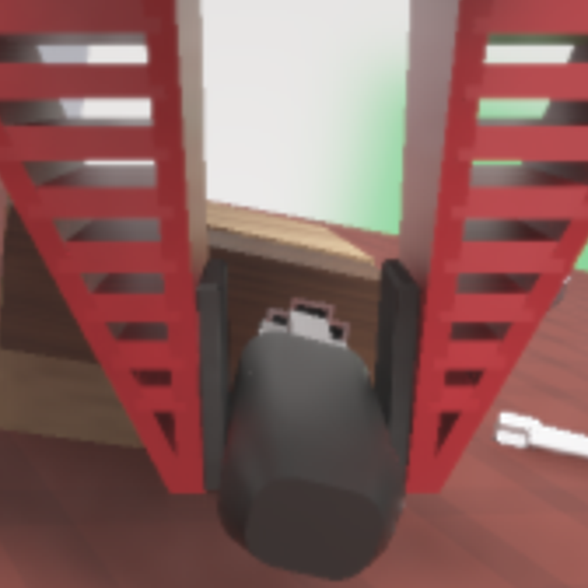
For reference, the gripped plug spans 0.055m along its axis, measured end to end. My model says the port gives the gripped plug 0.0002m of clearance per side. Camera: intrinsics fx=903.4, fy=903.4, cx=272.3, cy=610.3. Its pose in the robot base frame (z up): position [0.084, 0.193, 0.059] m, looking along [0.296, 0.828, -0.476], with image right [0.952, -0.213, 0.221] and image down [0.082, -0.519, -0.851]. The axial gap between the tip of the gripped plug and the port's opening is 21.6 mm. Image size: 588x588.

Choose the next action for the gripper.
Swing the gripped plug's back end 12° right, pivoting on its tip. Move the gripped plug 6 mm right and 5 mm down in the image. Then push it straight in.
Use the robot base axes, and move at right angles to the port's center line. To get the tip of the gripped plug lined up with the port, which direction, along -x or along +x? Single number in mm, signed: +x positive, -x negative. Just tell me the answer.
+7
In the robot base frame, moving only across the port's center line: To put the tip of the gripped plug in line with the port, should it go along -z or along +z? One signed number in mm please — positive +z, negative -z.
-3
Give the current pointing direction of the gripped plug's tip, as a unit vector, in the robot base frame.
[0.21, 0.98, 0.02]
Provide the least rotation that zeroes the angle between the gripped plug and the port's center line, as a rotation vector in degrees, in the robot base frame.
[-1, 0, 12]
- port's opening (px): (303, 343)
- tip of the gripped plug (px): (297, 355)
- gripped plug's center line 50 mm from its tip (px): (311, 503)
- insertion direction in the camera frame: [-0.21, -0.52, 0.83]
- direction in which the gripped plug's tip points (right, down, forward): [0.00, -0.50, 0.86]
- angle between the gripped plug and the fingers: 90°
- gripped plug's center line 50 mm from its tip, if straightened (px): (429, 514)
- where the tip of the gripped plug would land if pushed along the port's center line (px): (264, 315)
